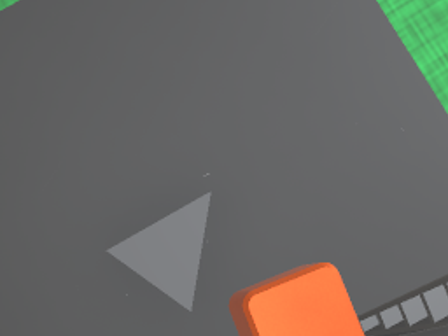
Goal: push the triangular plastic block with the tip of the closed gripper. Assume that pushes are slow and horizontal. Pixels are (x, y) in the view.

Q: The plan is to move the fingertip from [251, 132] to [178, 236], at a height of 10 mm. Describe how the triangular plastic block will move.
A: It slides along with almost no turn.
